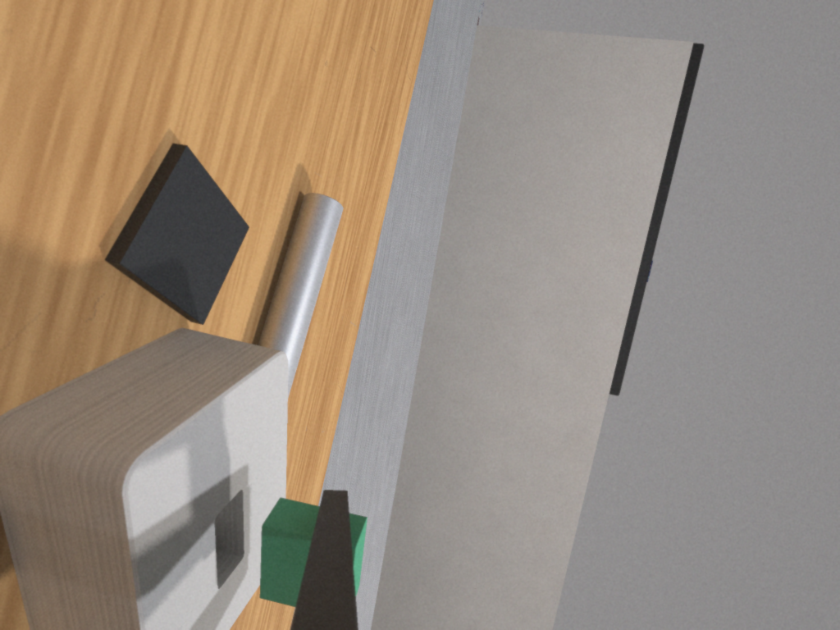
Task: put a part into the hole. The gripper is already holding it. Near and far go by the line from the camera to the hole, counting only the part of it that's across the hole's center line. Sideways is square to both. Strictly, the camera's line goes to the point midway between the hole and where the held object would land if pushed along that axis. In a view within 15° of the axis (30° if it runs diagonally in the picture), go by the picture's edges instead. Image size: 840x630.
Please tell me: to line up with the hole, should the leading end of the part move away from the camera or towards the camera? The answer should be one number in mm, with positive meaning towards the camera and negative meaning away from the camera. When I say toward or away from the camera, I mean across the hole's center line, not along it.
-4.2
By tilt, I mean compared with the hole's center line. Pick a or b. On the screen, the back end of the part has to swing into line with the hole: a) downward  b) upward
a
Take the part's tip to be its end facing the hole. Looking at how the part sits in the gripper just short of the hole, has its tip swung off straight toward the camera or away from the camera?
Its tip has swung 4° toward the camera.
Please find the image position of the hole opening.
[230, 539]
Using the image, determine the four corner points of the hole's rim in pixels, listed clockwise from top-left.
[242, 487], [244, 556], [217, 591], [214, 518]
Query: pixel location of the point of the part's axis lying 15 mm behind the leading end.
[327, 561]
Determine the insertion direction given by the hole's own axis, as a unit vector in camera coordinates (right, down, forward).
[-0.96, -0.20, 0.20]
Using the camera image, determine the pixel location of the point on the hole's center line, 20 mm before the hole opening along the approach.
[299, 561]
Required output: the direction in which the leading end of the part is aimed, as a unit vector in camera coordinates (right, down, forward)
[-0.98, -0.17, 0.11]
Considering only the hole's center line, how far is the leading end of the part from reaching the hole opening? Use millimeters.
12.9 mm
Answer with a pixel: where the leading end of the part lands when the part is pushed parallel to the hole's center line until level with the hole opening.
[225, 532]
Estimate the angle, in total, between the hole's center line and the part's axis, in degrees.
6
